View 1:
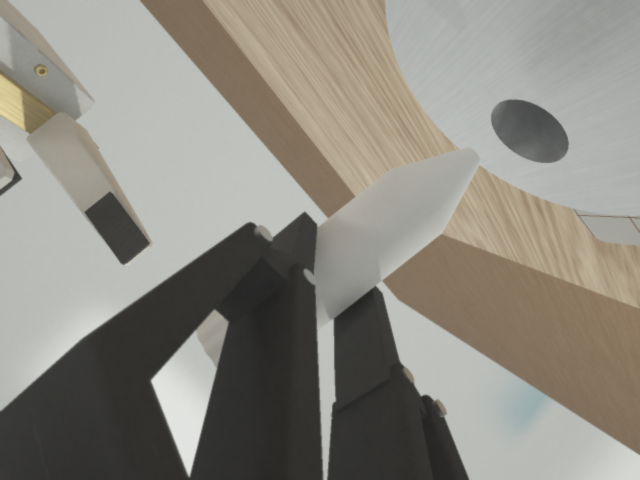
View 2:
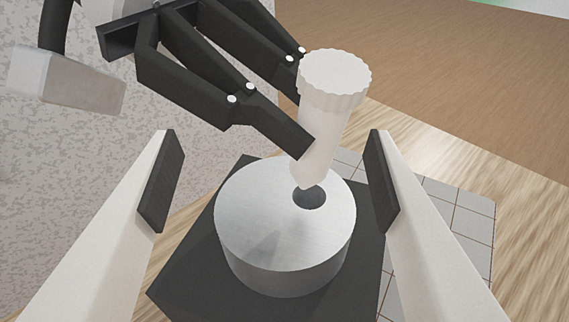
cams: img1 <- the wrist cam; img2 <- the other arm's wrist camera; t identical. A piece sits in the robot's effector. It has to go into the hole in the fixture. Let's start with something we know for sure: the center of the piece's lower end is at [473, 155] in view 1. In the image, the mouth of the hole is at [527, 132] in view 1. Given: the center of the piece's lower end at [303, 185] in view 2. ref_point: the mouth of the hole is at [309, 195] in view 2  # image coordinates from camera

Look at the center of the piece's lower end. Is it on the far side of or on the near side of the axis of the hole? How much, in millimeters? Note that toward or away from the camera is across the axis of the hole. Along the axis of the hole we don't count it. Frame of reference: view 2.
Near side, 8.8 mm
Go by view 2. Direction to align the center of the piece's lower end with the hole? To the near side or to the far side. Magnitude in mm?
Far side, 8.8 mm
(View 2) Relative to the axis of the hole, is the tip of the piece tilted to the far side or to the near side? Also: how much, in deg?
Far side, 10 degrees
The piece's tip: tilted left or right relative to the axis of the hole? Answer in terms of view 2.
Left
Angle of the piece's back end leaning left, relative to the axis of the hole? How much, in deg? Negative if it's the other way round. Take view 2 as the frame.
-7
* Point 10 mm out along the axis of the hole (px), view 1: [510, 151]
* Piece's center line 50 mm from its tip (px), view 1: [360, 244]
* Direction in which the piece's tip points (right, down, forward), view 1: [0.78, -0.62, -0.02]
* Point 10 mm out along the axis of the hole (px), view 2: [309, 188]
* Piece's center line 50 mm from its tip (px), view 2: [314, 147]
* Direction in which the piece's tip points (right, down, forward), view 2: [-0.09, 0.57, 0.82]
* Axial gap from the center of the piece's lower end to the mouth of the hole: 22.7 mm
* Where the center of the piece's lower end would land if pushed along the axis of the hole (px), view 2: [302, 203]
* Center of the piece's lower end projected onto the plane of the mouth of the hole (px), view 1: [513, 110]
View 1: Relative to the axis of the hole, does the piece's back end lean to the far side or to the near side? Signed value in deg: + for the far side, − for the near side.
7
